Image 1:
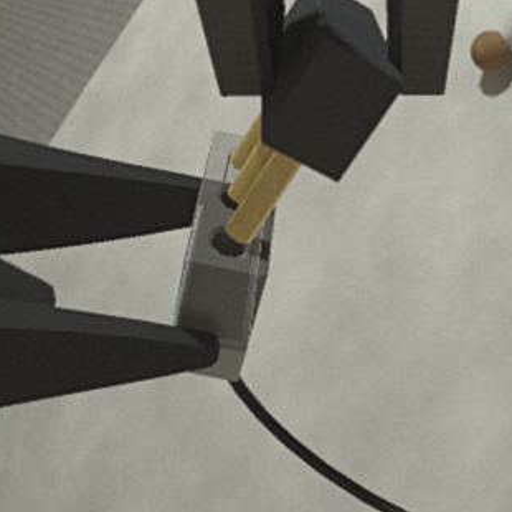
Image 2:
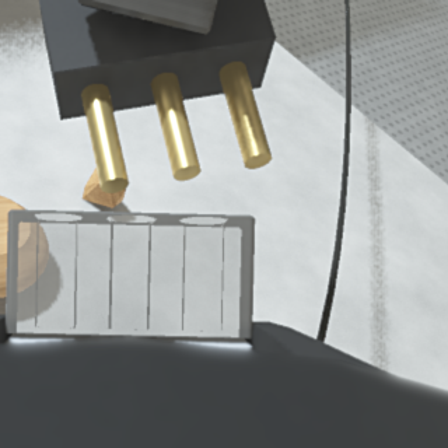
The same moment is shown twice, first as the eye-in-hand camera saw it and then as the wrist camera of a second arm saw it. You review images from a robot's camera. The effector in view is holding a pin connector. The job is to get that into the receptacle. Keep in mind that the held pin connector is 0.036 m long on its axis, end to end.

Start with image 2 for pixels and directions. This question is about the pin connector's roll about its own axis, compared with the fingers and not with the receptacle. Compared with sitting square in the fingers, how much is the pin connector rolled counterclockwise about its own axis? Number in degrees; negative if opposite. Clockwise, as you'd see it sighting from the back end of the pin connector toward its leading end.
9

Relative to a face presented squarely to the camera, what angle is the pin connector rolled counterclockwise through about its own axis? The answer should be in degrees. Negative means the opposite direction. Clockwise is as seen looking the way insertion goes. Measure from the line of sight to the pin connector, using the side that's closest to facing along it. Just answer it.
12

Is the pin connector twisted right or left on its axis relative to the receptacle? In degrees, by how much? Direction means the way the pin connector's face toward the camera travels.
Right, 1°

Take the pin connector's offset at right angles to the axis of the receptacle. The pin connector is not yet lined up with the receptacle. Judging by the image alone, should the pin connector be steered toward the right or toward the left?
Toward the left

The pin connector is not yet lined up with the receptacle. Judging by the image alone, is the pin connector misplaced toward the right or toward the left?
Toward the right

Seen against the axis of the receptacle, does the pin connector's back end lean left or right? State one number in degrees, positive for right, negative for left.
-13

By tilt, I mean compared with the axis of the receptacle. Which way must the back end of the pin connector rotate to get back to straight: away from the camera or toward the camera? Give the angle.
Toward the camera, 17°

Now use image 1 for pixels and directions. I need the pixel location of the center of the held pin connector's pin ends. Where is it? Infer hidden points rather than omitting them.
(239, 197)

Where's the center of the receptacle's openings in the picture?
(238, 197)

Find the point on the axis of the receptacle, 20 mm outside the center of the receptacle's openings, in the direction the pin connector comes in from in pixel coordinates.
(259, 109)

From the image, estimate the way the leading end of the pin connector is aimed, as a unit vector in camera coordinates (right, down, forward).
[-0.55, 0.80, 0.23]

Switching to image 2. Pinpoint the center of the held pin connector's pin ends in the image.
(187, 173)

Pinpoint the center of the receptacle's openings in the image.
(131, 219)

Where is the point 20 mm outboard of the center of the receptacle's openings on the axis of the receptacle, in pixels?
(133, 96)

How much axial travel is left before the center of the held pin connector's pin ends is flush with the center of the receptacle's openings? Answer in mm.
7.7 mm

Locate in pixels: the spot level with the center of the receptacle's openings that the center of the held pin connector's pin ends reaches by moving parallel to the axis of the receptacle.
(186, 220)

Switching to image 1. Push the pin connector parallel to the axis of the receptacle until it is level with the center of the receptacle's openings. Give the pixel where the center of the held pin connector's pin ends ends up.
(231, 229)

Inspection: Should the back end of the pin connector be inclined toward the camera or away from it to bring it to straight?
The back end should be inclined 13° toward the camera.

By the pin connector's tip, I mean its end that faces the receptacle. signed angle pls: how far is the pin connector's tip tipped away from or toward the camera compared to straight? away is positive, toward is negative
-13°
